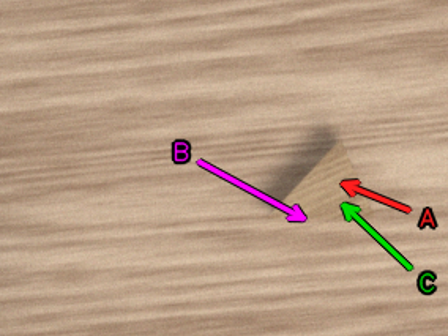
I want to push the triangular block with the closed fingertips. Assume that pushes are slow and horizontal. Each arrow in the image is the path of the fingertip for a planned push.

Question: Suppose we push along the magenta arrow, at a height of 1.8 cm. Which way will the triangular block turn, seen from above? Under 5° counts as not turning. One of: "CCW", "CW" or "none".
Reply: CCW
